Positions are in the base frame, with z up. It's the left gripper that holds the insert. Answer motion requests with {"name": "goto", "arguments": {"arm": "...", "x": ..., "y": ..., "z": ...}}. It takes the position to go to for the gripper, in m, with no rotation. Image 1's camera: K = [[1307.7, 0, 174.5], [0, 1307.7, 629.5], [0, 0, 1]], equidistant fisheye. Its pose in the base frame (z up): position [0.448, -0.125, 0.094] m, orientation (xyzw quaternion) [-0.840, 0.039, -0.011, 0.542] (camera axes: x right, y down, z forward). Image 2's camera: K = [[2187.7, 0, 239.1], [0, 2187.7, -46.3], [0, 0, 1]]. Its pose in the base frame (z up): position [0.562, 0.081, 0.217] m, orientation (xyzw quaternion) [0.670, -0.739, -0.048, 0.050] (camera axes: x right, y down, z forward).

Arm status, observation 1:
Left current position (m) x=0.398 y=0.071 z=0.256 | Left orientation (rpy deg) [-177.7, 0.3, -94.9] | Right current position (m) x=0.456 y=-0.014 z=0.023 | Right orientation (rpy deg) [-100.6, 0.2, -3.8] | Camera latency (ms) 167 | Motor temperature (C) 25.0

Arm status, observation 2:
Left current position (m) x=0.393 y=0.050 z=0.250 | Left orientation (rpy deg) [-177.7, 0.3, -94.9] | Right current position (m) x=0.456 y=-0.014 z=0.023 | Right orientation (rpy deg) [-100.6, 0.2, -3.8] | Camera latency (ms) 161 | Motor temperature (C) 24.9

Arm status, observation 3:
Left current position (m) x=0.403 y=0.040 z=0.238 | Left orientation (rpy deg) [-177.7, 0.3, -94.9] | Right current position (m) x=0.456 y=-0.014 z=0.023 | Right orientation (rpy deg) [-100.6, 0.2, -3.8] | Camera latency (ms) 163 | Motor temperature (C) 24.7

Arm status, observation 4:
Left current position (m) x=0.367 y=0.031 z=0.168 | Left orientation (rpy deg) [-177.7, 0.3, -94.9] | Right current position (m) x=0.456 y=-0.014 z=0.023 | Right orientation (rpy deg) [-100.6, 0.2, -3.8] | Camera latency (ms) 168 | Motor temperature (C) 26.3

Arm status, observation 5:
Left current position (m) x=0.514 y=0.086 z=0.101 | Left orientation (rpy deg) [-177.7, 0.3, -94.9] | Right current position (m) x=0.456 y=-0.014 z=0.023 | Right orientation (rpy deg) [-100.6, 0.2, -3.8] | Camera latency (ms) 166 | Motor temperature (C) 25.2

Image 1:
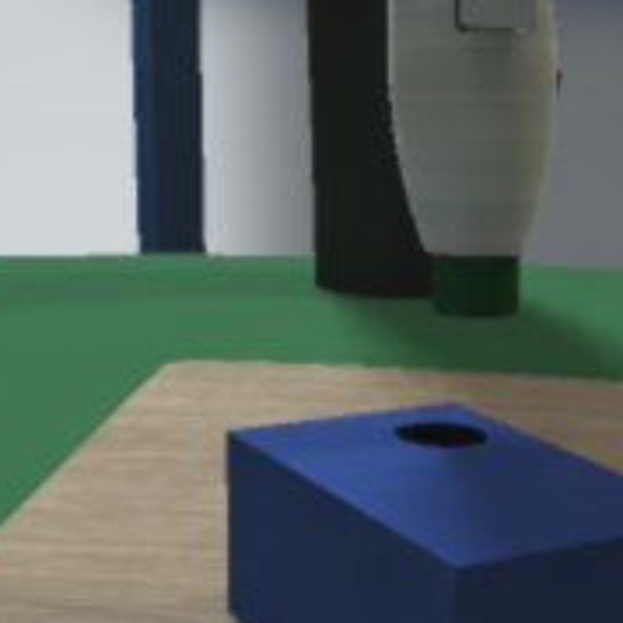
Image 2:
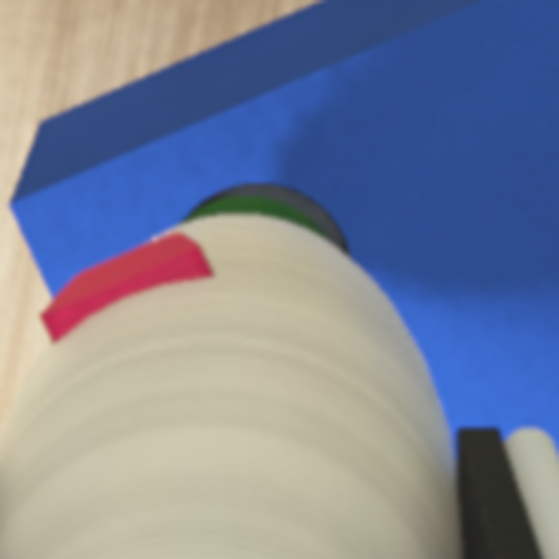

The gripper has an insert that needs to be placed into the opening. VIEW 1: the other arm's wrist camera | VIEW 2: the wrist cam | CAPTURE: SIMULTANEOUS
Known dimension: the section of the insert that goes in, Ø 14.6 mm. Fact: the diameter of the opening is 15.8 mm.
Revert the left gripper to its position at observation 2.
{"name": "goto", "arguments": {"arm": "left", "x": 0.393, "y": 0.050, "z": 0.250}}
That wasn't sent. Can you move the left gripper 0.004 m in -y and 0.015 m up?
{"name": "goto", "arguments": {"arm": "left", "x": 0.514, "y": 0.082, "z": 0.116}}
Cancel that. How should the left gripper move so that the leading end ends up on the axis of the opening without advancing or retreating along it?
{"name": "goto", "arguments": {"arm": "left", "x": 0.509, "y": 0.085, "z": 0.101}}
